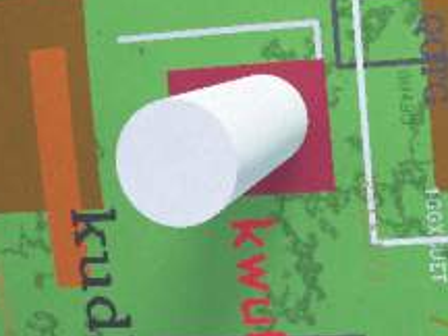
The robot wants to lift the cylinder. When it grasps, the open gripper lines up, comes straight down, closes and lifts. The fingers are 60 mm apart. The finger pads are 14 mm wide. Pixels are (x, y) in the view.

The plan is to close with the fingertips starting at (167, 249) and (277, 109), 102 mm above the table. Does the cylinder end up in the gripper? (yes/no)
yes
